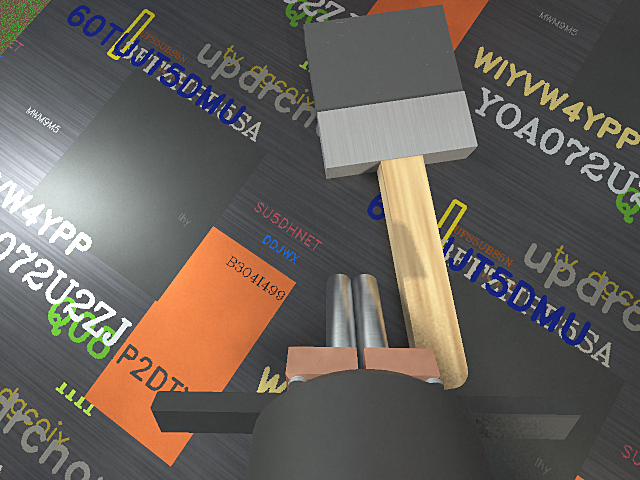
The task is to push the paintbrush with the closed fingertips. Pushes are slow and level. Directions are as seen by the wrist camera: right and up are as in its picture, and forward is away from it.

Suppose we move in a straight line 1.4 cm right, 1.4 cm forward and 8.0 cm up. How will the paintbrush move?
It slides, and turns clockwise by about 10° (seen from above).

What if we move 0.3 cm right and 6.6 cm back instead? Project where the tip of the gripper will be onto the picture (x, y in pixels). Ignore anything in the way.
(389, 326)

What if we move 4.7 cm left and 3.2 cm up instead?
(236, 210)
